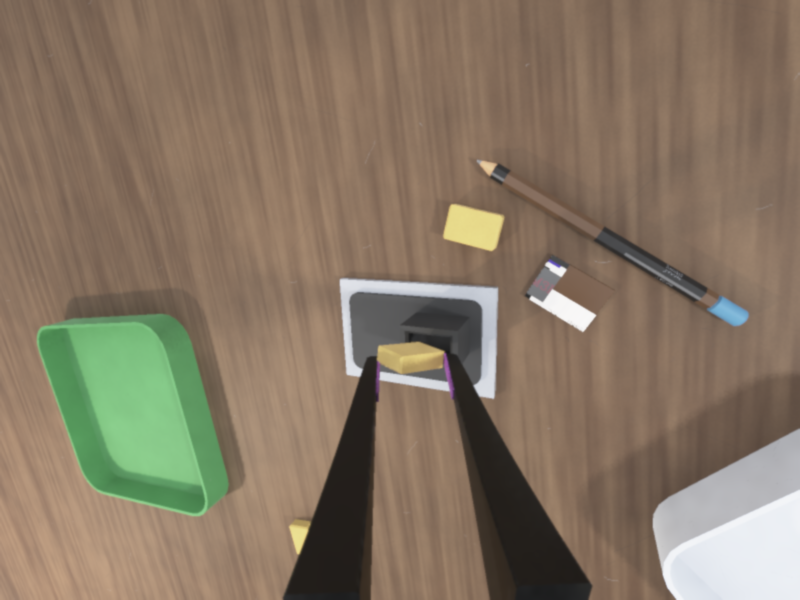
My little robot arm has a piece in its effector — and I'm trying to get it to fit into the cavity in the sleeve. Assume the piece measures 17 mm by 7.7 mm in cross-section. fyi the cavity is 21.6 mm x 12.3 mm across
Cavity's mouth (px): (428, 347)
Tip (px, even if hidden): (431, 354)
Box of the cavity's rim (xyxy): [407, 333, 449, 362]
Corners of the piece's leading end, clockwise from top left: (421, 344), (443, 352), (442, 364), (420, 355)
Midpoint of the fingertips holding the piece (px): (411, 358)
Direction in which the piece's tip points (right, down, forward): [0.76, 0.00, 0.65]
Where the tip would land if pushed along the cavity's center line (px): (436, 349)
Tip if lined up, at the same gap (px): (423, 352)

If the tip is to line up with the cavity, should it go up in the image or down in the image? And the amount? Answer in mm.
Up, 0.2 mm

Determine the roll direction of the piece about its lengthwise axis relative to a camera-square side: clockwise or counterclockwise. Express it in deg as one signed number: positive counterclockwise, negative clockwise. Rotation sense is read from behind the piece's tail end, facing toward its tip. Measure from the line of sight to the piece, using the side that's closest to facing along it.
-21

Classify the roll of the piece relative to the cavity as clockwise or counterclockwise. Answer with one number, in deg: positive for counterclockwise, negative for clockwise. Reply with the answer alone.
-3

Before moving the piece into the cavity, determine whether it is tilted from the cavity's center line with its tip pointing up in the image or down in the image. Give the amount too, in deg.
Down, 10 degrees

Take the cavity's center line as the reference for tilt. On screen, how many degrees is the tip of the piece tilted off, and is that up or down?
10°, down

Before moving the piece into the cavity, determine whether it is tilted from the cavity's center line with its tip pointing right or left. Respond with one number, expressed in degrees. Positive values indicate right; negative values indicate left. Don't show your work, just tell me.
+27

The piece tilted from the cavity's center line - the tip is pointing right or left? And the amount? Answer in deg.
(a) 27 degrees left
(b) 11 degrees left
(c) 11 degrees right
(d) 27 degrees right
d
